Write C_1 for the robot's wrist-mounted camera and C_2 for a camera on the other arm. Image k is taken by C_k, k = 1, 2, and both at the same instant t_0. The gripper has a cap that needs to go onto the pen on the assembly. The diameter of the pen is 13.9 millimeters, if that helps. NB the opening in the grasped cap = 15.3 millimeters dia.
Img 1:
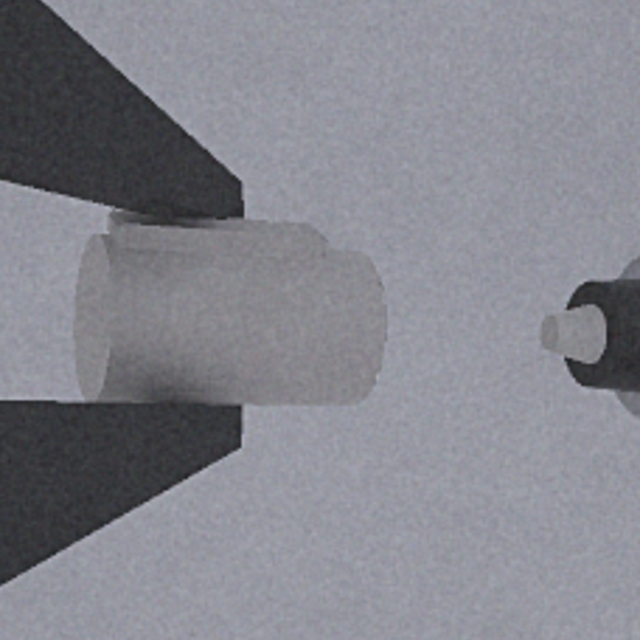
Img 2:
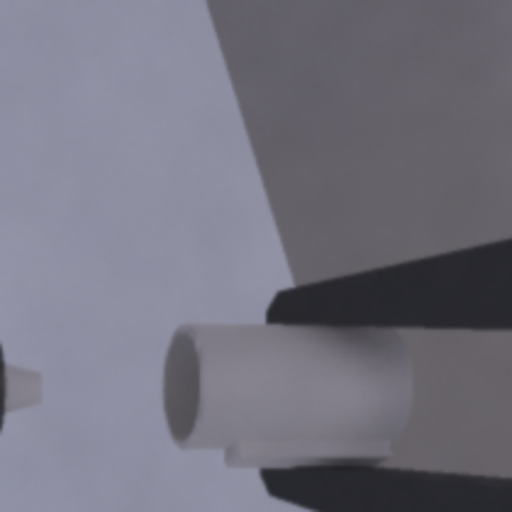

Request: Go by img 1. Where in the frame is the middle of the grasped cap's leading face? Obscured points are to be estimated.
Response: [355, 328]
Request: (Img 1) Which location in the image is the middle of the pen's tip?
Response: [549, 333]
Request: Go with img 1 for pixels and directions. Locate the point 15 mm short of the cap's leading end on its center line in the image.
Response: [226, 323]
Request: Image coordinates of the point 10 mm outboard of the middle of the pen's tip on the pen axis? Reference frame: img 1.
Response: [473, 330]
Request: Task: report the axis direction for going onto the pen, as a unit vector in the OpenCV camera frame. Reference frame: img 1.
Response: [0.88, 0.02, 0.47]
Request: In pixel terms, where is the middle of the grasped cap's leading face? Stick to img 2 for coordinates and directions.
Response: [181, 386]
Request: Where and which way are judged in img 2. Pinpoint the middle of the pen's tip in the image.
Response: [39, 388]
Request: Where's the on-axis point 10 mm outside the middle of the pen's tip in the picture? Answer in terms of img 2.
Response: [114, 388]
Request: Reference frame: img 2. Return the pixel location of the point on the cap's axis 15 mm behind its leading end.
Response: [285, 387]
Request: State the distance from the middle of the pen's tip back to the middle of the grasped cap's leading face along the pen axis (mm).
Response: 21.3 mm
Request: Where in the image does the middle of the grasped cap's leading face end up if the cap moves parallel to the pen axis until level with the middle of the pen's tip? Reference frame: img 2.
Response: [29, 386]
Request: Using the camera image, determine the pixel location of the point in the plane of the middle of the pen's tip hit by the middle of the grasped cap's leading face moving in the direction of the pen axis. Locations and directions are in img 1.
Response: [519, 333]
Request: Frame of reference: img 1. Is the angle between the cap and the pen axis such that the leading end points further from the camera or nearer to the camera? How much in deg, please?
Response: nearer, 0.5 deg
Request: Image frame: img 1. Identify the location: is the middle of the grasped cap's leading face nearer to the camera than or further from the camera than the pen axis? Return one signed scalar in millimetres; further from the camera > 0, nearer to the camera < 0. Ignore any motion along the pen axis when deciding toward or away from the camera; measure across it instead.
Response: +6.9
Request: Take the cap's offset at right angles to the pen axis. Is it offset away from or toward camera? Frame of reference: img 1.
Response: Away
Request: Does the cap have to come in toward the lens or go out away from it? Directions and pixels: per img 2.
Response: in
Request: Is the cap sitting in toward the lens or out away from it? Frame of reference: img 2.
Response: out
